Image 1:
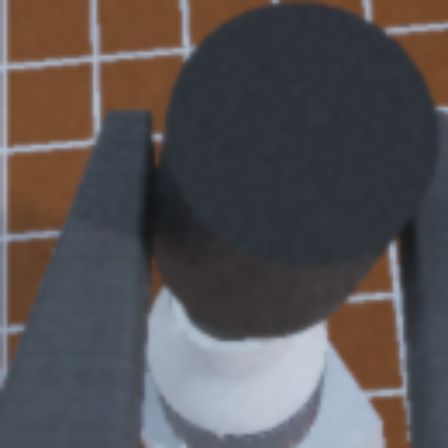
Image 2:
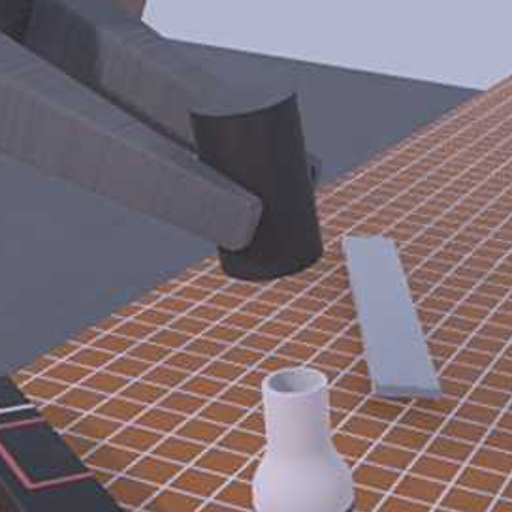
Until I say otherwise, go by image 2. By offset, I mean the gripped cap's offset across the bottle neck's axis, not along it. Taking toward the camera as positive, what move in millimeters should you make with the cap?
-2 mm
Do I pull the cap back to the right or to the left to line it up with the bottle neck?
right
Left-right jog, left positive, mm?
-2 mm
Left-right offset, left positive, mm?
2 mm
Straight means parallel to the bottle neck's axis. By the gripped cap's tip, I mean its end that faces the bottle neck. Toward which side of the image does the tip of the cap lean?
Right
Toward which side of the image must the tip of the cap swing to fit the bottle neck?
Left
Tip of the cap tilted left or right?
Right
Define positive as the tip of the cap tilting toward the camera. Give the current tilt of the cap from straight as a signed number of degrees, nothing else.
-3
